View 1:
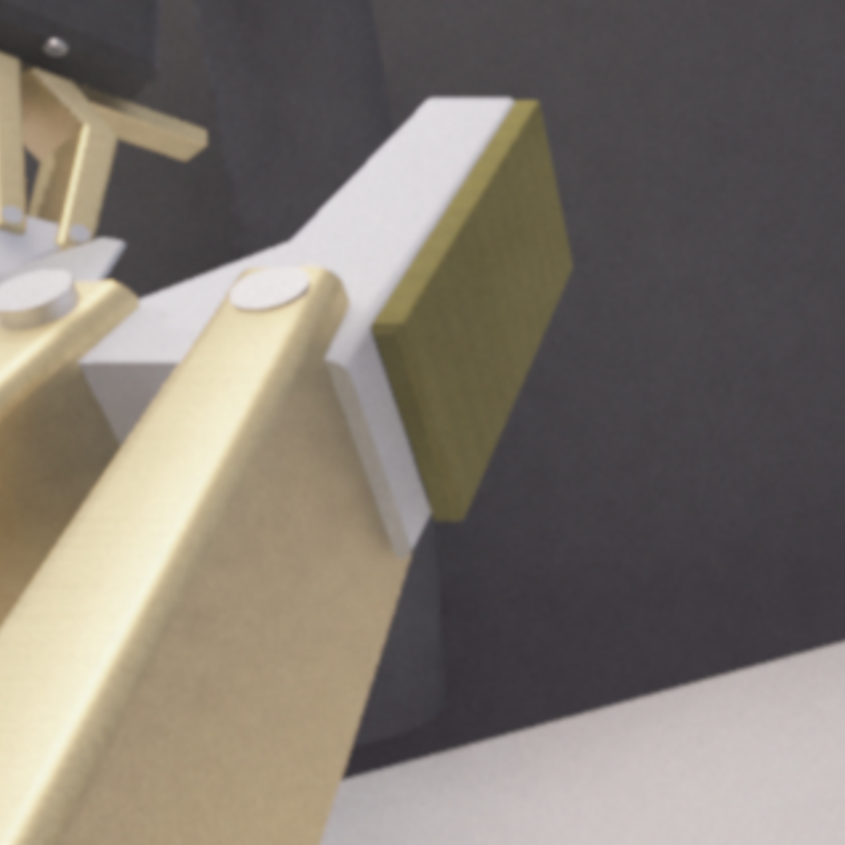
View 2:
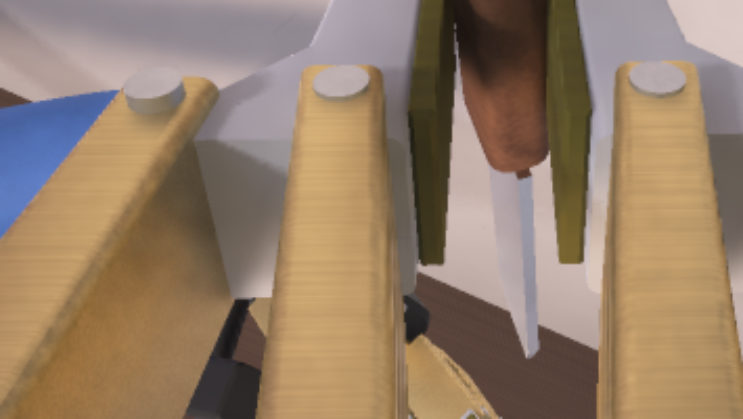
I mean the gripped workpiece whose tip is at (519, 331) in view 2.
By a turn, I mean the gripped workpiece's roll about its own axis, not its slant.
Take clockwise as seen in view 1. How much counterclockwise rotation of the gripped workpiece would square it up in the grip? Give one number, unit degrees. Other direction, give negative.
17.6
